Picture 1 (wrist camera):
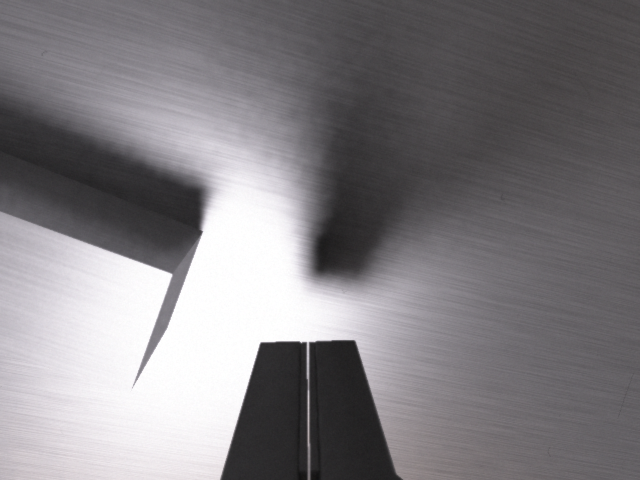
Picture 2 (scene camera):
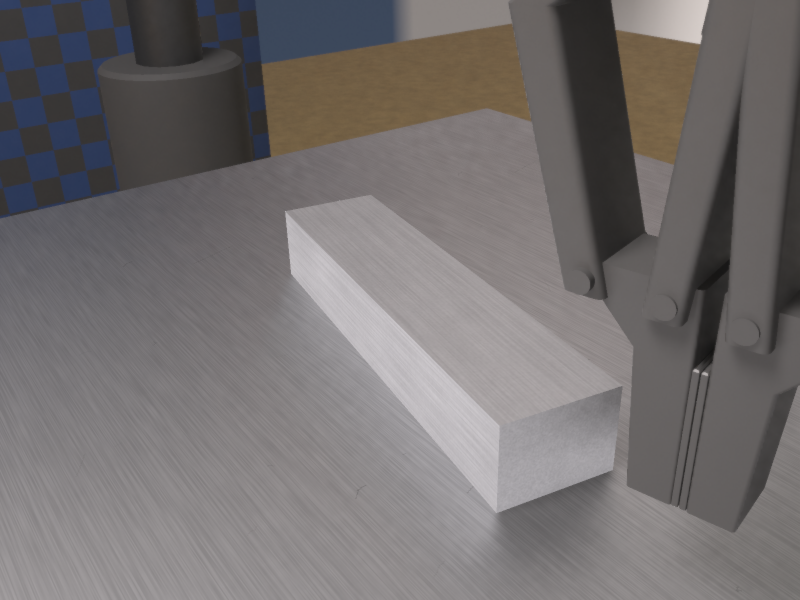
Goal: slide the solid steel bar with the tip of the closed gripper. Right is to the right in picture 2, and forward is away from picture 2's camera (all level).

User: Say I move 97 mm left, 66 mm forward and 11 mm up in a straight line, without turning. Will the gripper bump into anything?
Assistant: No
